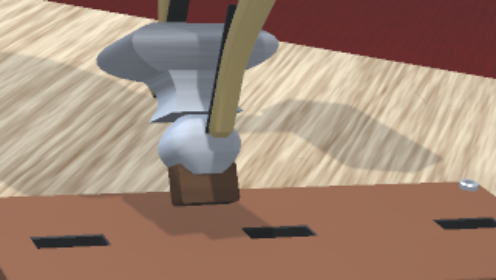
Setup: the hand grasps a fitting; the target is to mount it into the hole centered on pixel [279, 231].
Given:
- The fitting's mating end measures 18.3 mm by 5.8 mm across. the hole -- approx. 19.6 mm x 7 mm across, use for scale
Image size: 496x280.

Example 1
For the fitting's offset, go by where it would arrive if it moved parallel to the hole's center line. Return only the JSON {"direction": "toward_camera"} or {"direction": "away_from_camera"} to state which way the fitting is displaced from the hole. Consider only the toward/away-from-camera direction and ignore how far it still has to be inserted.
{"direction": "toward_camera"}
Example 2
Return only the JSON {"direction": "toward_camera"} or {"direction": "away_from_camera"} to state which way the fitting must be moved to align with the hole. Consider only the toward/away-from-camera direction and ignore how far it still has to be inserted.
{"direction": "away_from_camera"}
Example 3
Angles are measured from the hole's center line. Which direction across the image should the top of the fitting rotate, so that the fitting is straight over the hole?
Right
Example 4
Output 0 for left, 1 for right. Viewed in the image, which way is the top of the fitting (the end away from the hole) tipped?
0
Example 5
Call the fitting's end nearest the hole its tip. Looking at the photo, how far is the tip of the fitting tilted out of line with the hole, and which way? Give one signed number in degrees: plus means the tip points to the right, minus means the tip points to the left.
14.1°
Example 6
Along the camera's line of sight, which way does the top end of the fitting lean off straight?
Away from the camera
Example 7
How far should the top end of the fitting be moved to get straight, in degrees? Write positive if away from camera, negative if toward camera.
-27.7°
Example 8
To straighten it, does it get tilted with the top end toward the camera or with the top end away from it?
Top toward
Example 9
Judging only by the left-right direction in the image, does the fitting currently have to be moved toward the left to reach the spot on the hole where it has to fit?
No
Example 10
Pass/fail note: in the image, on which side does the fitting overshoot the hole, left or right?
Left
